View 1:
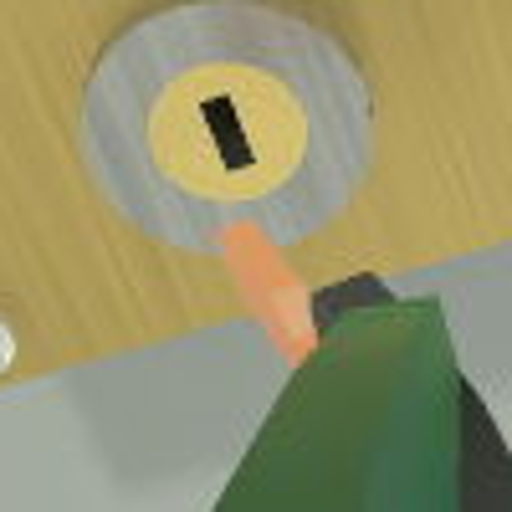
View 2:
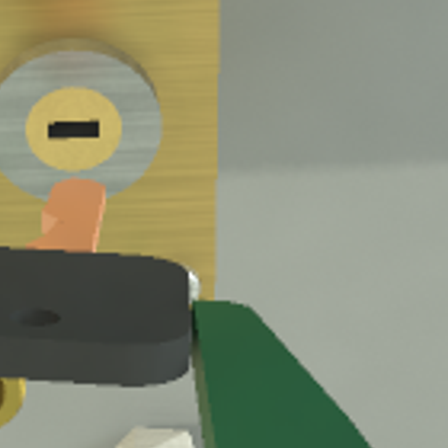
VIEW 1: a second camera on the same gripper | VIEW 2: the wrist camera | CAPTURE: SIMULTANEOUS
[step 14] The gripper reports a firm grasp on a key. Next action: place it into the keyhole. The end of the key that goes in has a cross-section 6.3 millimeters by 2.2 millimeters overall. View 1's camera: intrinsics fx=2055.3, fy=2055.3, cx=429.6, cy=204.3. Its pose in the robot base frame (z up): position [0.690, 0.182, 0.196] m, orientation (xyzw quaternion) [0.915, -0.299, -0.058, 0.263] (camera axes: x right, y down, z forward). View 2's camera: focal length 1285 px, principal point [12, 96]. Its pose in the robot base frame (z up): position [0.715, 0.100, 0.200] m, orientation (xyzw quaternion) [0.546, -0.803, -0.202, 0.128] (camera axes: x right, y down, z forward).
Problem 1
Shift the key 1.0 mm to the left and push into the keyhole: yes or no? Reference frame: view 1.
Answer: No. Swing the key's rear end 15° to the left and 12° away from the viewer, pivoting on its leading end. Twist it 4° anticlockwise, as seen from its rear end. Then make that move, and guide it straight in.
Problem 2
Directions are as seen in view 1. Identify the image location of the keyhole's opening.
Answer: [227, 133]
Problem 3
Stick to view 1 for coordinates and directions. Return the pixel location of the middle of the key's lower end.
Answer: [234, 240]
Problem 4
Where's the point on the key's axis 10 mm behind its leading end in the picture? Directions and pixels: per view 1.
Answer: [272, 291]
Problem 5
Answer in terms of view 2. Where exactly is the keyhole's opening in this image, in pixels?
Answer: [73, 129]
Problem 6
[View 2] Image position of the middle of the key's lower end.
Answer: [79, 187]
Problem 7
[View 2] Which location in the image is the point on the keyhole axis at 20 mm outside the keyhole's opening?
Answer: [78, 214]
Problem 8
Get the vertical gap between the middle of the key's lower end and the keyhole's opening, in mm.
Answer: 15.6
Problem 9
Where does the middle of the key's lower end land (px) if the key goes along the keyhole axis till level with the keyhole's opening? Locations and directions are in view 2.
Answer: [75, 123]
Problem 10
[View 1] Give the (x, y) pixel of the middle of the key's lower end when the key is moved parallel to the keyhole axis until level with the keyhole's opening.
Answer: [240, 133]
